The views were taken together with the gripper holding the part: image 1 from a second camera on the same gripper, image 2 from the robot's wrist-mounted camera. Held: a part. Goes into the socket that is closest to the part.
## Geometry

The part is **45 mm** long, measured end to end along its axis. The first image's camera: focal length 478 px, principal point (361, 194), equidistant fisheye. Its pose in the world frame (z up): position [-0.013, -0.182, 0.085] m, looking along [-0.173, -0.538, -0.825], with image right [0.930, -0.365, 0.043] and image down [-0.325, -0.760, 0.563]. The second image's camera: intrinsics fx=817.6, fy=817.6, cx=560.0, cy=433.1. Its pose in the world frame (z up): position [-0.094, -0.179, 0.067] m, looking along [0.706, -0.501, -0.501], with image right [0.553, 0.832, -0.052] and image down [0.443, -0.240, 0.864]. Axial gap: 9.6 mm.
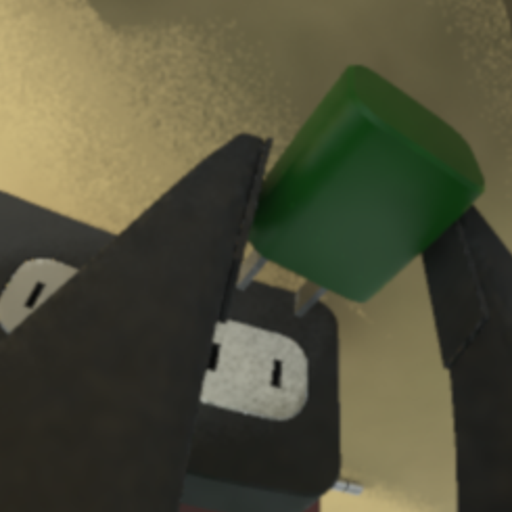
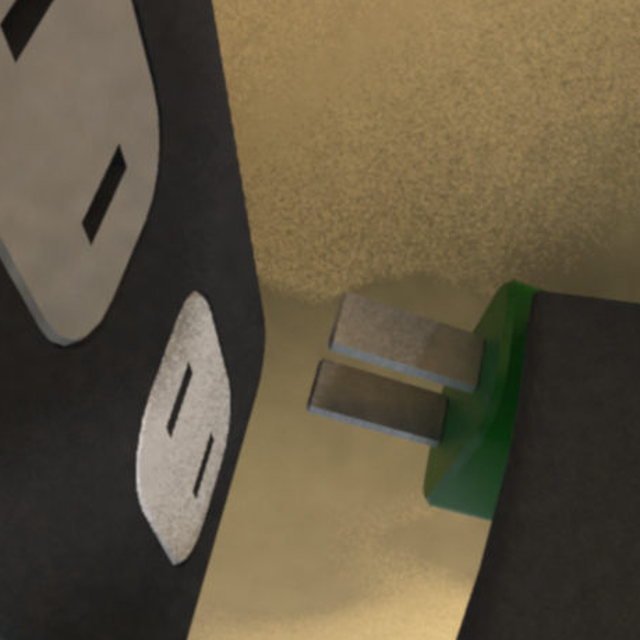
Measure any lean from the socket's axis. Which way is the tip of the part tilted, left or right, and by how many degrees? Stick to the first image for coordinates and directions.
Left, 12 degrees

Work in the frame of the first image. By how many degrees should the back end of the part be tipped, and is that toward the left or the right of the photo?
12°, toward the left.

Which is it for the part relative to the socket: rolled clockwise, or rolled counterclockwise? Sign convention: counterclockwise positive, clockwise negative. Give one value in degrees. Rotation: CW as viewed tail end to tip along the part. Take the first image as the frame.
-1

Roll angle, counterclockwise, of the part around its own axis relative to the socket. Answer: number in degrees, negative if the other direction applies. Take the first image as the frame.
-1

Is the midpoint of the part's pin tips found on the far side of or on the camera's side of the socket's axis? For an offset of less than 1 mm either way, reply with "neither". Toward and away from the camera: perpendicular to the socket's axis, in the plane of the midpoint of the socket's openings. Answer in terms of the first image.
Far side

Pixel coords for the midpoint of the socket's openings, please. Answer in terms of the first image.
(245, 365)

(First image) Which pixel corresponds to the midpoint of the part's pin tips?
(270, 292)

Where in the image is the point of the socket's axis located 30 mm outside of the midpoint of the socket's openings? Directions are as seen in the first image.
(295, 260)

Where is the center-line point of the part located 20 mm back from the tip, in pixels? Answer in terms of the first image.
(326, 228)

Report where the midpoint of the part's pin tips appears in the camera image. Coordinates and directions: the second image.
(323, 353)

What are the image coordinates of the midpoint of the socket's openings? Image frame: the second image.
(192, 434)

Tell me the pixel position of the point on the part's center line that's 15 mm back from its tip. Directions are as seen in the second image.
(460, 395)

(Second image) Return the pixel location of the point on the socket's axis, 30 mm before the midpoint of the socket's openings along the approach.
(510, 479)

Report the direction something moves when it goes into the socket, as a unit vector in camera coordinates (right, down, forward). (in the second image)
[-0.98, -0.15, -0.16]

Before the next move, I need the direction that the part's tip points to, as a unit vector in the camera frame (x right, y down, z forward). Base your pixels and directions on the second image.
[-0.91, -0.27, -0.32]

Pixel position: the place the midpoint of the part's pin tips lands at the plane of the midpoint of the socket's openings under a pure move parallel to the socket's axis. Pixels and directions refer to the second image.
(226, 338)

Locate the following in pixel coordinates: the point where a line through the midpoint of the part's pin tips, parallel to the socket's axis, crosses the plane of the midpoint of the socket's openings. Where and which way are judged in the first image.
(257, 320)

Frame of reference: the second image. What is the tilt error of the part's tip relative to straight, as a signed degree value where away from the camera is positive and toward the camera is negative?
-10°

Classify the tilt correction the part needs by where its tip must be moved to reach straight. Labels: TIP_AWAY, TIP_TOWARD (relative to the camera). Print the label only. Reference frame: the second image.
TIP_AWAY

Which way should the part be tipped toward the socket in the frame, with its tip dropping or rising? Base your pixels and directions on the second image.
dropping
